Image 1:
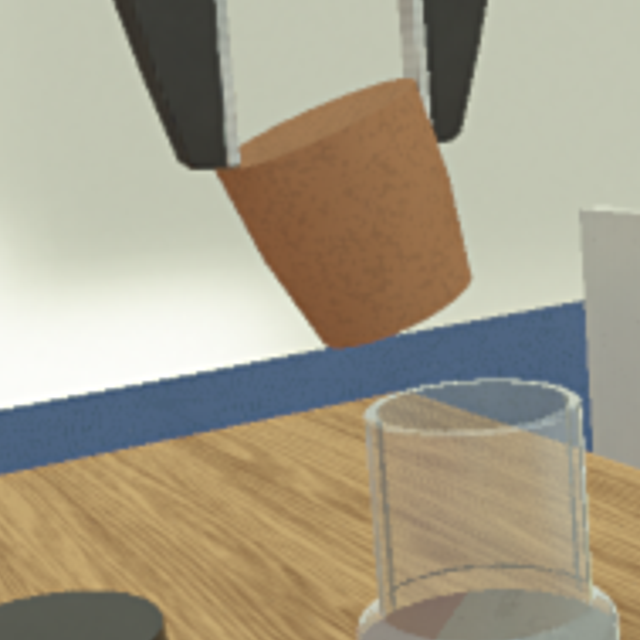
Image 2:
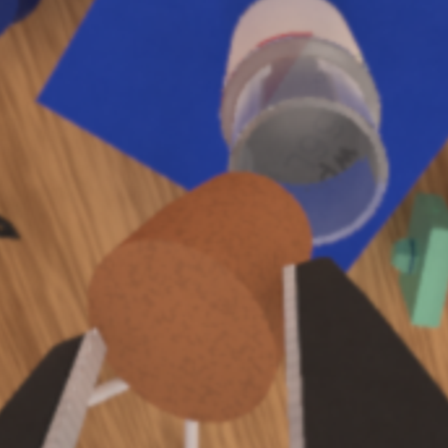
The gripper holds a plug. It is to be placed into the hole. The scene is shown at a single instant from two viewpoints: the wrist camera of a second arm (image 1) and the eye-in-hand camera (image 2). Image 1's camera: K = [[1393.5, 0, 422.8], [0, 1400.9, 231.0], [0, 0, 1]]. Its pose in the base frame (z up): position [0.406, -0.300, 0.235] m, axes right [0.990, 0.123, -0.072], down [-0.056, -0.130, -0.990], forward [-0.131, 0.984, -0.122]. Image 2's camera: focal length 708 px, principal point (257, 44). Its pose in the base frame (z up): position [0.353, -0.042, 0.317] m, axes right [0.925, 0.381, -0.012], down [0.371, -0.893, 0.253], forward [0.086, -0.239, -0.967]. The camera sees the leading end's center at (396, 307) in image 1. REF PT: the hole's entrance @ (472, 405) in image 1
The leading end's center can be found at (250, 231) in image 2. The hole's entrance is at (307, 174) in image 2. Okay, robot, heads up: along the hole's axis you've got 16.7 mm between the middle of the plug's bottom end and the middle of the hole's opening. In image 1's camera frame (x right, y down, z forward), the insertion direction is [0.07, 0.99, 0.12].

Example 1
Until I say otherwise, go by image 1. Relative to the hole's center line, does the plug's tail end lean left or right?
Left

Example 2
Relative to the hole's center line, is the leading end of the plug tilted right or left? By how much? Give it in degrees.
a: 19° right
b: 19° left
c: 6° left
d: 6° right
a

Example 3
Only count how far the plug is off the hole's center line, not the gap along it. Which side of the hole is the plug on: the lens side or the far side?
the lens side

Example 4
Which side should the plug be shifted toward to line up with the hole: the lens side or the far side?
the far side

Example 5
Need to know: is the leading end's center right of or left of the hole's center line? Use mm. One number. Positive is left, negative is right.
+10.1

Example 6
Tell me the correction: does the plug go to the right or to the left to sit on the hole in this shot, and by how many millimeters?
To the right, 10.1 millimeters

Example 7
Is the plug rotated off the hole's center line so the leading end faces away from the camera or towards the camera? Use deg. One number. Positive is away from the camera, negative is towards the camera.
+8

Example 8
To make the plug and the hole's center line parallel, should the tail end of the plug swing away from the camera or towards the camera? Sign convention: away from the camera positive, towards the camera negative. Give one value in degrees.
+8
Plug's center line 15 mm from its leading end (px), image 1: (354, 214)
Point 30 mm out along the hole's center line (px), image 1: (458, 206)
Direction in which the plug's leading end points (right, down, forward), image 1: [0.39, 0.89, 0.24]
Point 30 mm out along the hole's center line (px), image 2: (318, 253)
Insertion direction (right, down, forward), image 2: [0.01, -0.25, 0.97]
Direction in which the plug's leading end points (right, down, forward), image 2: [0.36, -0.28, 0.89]
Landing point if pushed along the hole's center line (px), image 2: (252, 189)
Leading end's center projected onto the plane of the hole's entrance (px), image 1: (404, 420)
